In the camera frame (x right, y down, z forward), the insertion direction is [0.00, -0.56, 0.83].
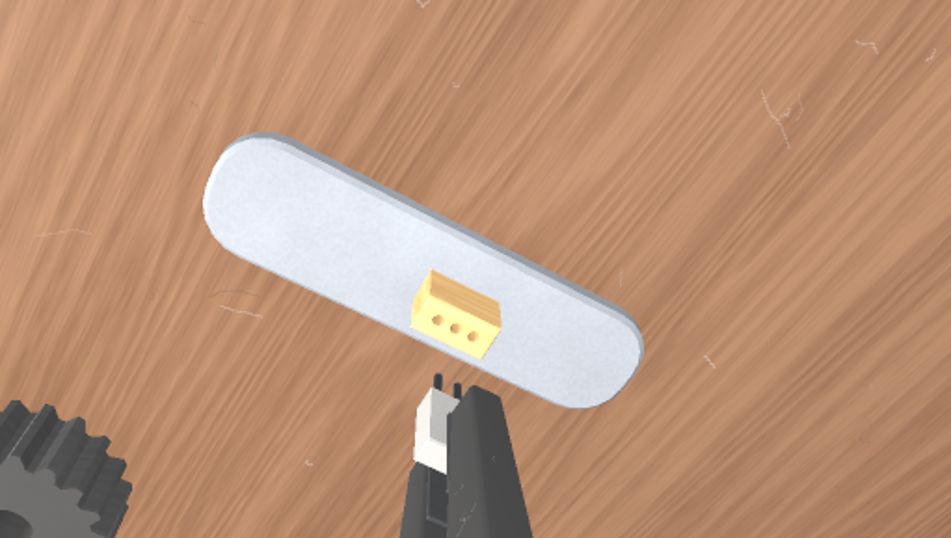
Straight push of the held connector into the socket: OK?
Yes. It's lined up and straight, so slide it straight in.
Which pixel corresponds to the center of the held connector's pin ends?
(457, 386)
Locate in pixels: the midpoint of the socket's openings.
(456, 329)
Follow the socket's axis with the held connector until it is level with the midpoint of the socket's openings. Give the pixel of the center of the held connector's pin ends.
(457, 329)
